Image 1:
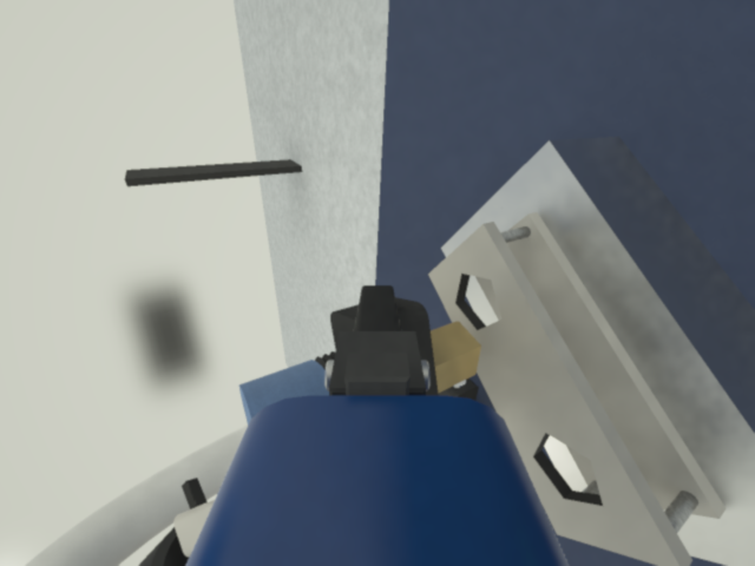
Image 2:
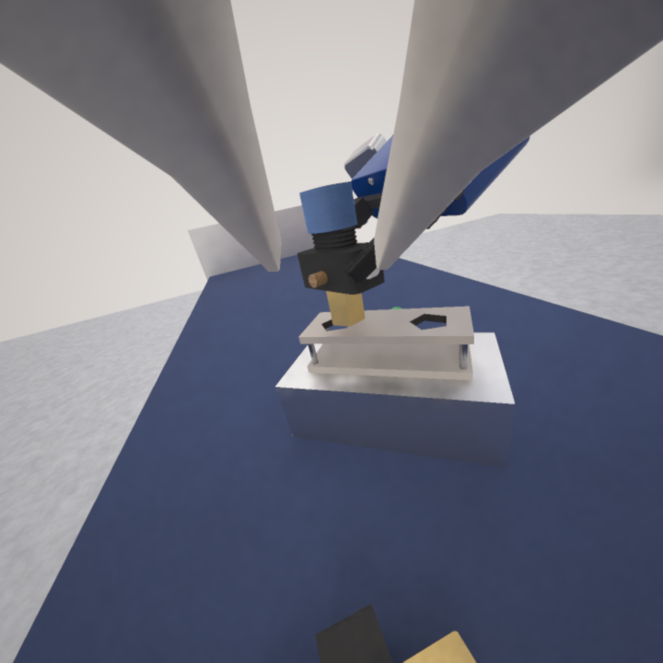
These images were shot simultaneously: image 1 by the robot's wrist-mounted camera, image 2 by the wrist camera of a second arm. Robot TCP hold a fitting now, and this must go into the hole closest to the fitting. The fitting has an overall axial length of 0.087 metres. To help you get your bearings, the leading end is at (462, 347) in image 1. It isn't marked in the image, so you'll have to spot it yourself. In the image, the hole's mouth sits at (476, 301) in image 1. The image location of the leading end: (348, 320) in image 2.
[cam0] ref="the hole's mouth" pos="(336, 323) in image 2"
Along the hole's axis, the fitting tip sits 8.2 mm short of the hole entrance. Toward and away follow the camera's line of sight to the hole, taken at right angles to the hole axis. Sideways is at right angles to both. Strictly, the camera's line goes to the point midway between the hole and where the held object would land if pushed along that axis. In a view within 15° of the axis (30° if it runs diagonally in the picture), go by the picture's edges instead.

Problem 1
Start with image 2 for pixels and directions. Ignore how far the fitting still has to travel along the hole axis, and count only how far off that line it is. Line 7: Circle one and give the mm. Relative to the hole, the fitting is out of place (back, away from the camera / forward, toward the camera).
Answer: Forward, toward the camera, 16.9 mm

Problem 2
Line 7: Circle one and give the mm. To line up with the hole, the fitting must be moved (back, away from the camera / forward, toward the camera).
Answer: Back, away from the camera, 16.9 mm

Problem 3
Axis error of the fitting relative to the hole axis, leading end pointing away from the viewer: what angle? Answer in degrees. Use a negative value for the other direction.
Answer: -2

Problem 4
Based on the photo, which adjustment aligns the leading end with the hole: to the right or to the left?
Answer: Left

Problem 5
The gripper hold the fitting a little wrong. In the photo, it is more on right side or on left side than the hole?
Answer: Right side
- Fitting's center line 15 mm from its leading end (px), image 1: (435, 358)
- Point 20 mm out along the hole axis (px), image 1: (440, 314)
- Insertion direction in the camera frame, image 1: [0.86, -0.24, 0.46]
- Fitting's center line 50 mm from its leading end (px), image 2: (336, 250)
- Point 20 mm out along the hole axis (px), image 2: (332, 300)
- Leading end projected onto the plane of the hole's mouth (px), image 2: (350, 330)
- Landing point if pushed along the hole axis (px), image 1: (475, 341)

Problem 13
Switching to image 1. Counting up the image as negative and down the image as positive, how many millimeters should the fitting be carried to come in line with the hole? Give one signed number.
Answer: -15.6 mm

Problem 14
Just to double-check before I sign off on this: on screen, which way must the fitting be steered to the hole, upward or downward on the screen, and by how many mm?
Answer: Upward, 15.6 mm
